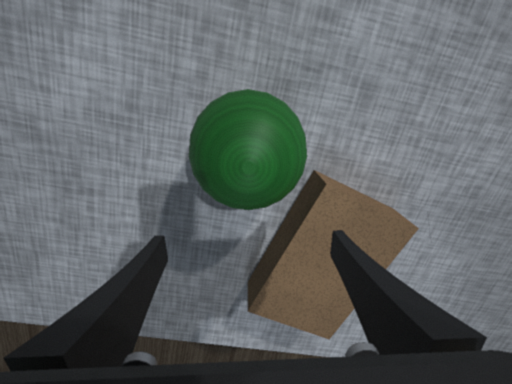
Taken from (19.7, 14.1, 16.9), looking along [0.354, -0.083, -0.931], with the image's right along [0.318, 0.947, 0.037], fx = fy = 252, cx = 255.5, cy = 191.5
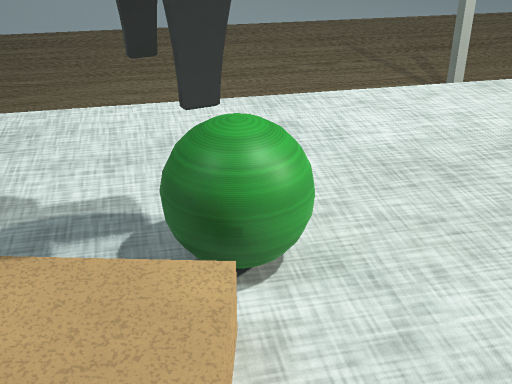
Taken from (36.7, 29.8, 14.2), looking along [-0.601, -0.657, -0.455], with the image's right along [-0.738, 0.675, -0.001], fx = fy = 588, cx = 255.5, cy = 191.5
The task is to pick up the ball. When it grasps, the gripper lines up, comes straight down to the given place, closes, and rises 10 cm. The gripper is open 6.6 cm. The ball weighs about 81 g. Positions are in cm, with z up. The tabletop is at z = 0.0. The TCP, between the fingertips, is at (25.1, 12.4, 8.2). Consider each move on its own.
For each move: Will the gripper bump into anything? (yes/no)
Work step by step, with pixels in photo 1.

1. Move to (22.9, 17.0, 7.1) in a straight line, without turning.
Path of the gripper's tip: (249, 244) to (343, 151)
Height above the table: 8.2 cm to 7.1 cm
Nothing is in the way.
Answer: no

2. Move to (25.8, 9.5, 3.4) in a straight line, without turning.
Path of the gripper's tip: (249, 244) to (207, 224)
Height above the table: 8.2 cm to 3.4 cm
Nothing is in the way.
Answer: no
